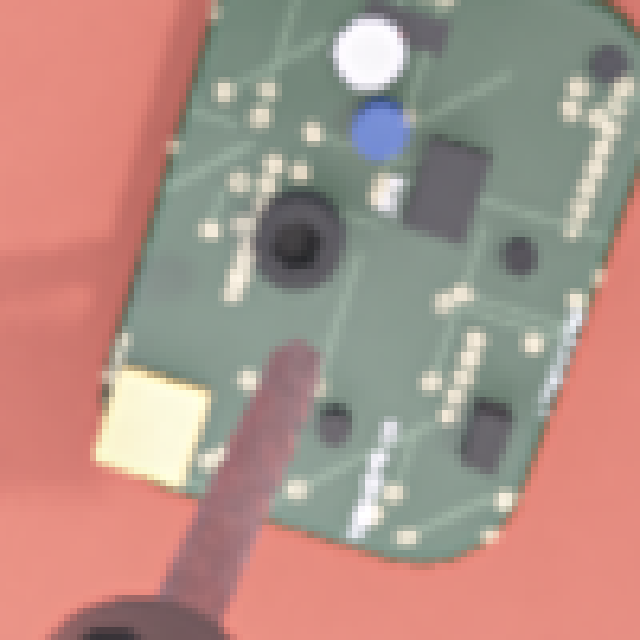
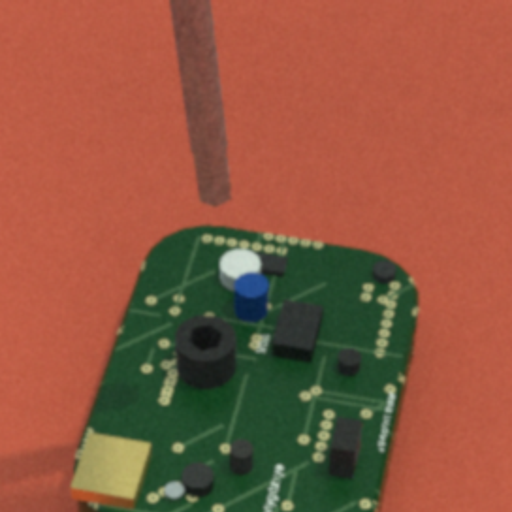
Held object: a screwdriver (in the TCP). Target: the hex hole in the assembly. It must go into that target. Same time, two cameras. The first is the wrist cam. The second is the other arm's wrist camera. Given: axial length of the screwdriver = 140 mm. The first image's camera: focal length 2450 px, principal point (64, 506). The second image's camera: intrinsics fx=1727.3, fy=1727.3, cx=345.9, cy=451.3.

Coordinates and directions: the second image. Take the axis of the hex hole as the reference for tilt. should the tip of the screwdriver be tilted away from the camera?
no
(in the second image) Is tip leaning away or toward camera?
away
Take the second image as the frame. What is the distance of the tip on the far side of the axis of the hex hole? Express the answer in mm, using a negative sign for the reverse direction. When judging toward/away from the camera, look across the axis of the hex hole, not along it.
-4.1
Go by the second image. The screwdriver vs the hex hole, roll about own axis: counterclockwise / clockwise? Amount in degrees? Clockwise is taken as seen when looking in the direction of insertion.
counterclockwise, 14°
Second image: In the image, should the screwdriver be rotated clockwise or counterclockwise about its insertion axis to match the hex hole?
clockwise
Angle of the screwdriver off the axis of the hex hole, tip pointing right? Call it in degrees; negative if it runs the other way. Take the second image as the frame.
4
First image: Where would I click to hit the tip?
(297, 363)
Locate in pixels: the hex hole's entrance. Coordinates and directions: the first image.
(297, 246)
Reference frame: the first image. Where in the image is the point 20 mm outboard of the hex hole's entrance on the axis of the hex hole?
(287, 284)
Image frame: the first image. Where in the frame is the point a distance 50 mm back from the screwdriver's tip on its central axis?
(210, 561)
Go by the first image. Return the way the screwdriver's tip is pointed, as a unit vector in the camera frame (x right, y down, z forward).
[0.21, -0.34, 0.92]
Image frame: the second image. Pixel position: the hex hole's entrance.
(205, 337)
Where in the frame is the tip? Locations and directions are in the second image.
(215, 195)
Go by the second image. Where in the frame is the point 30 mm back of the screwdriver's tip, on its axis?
(194, 37)
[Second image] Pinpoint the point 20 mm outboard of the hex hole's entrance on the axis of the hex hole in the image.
(203, 250)
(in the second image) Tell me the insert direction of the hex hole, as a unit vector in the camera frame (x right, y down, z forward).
[-0.05, 0.60, 0.80]
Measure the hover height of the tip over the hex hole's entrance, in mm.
35.6 mm
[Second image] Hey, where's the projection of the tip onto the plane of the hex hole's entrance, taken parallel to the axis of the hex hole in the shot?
(217, 356)
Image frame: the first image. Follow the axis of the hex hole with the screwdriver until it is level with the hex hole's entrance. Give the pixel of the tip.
(313, 285)
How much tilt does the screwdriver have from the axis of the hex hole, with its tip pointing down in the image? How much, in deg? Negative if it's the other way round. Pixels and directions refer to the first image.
-3
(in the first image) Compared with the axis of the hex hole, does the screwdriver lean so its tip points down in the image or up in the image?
up
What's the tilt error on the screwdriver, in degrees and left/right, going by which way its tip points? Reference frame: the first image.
5° right
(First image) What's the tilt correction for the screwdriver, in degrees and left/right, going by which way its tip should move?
5° left
